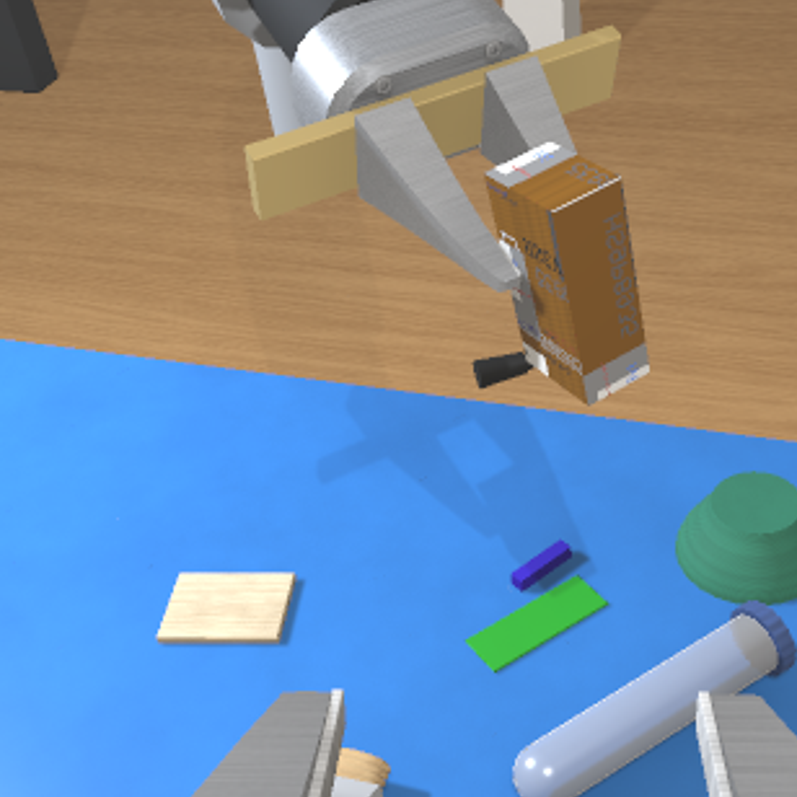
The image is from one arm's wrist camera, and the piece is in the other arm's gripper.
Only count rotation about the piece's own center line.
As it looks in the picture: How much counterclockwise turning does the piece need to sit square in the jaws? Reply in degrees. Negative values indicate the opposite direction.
-5
